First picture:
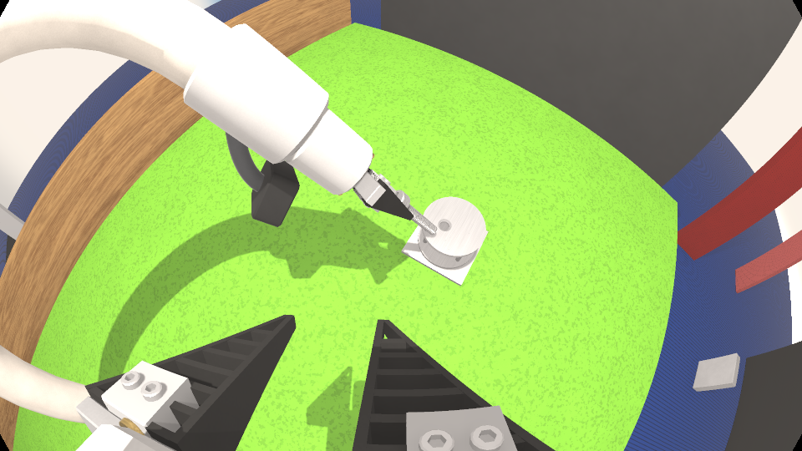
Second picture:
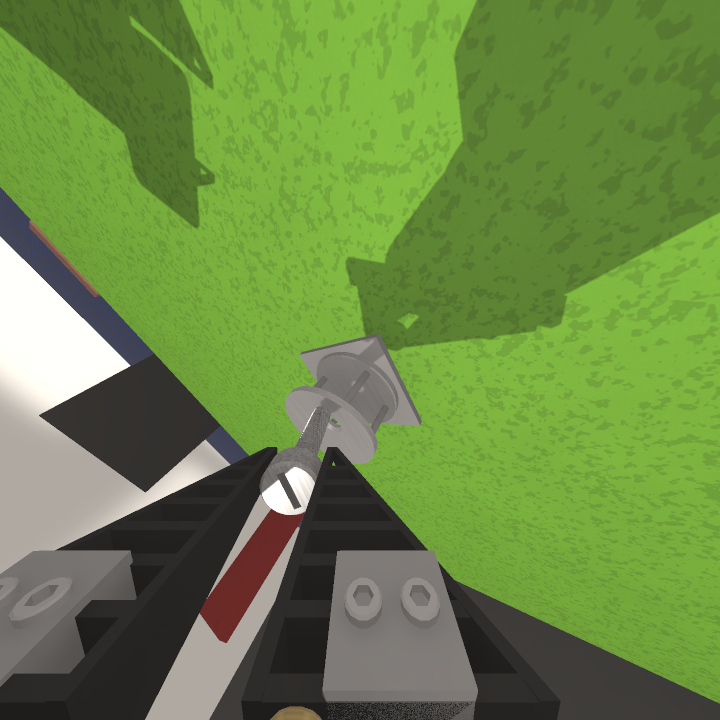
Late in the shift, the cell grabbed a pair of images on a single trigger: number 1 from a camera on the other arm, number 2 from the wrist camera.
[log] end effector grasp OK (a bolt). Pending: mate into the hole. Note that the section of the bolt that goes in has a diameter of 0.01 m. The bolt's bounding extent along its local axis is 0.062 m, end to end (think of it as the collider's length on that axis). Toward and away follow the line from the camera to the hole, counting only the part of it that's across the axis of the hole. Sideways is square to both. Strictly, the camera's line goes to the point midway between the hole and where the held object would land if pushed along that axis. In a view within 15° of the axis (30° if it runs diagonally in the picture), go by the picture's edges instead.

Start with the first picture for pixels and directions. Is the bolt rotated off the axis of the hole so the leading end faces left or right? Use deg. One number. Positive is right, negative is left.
+39
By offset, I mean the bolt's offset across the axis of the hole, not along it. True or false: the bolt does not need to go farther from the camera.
False
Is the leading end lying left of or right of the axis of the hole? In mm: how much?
Left, 8.6 mm
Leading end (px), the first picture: [433, 230]
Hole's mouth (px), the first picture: [444, 225]
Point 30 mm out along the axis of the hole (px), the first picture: [450, 210]
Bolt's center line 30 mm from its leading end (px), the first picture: [416, 216]
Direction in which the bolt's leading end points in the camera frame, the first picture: [0.60, 0.44, 0.67]
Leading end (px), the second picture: [322, 413]
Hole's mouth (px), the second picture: [331, 424]
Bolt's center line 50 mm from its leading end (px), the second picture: [299, 467]
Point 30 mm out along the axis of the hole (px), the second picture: [301, 466]
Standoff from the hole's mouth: 5.1 mm
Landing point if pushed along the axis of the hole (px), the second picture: [327, 407]
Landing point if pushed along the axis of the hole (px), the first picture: [432, 233]
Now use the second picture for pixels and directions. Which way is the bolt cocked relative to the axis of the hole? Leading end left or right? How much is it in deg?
Left, 7°
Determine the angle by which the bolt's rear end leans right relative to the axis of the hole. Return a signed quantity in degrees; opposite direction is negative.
+7
